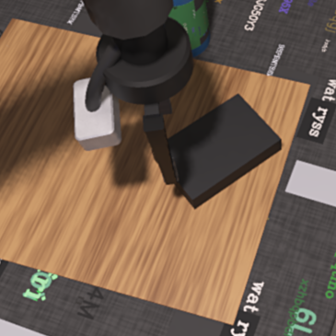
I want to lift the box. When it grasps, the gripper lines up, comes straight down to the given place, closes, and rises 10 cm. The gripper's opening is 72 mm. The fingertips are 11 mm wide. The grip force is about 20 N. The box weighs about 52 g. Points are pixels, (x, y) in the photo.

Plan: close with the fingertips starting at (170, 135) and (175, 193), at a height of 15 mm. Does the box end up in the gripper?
No
